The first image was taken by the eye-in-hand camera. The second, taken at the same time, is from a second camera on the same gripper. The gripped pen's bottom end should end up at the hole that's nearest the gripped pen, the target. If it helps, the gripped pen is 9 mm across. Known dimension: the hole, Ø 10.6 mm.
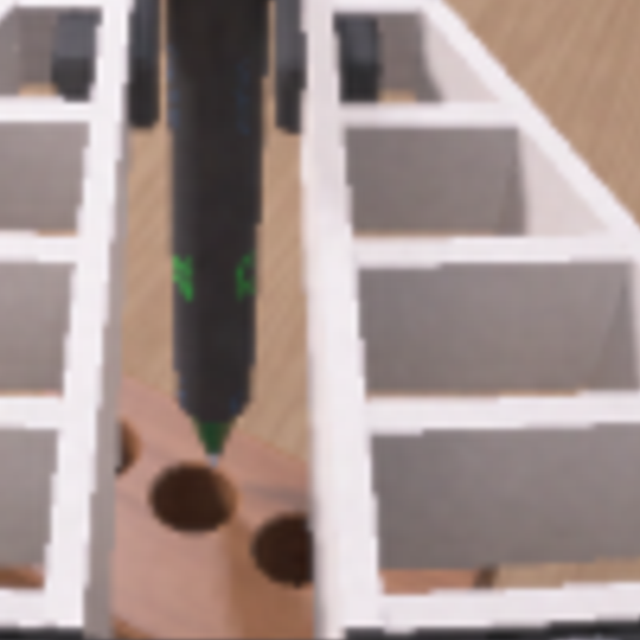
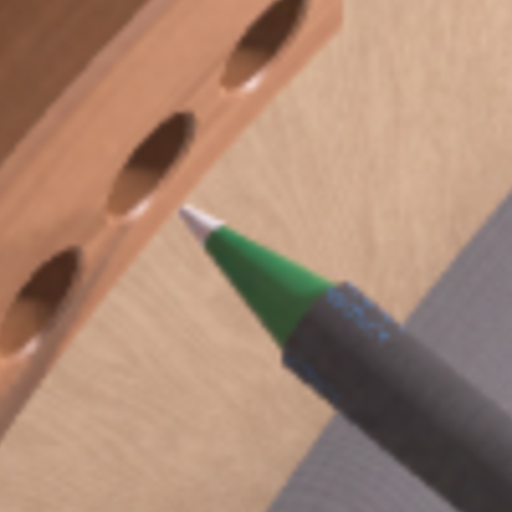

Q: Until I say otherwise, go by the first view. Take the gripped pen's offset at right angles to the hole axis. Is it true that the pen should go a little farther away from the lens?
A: No
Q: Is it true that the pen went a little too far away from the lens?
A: Yes
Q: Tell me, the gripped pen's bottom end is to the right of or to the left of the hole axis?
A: right
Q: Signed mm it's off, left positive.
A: -2.3 mm
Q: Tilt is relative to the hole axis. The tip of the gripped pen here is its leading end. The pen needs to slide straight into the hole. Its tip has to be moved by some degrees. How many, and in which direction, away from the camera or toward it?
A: 7 degrees, toward the camera.
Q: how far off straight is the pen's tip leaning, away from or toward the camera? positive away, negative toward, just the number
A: +7°
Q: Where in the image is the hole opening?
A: (194, 497)
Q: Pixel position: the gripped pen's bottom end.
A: (213, 463)
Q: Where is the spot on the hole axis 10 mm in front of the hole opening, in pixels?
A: (194, 450)
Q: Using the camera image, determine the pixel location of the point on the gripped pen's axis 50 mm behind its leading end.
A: (215, 220)
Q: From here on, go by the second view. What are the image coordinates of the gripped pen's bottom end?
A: (182, 209)
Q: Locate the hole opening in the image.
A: (151, 168)
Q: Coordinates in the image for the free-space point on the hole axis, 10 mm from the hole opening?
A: (233, 231)
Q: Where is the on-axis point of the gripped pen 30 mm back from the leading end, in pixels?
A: (422, 412)
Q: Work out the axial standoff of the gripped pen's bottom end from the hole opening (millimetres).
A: 3.6 mm
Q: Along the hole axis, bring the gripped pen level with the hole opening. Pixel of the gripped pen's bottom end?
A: (153, 188)
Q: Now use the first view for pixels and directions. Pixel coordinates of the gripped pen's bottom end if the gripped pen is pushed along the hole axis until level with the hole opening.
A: (213, 480)
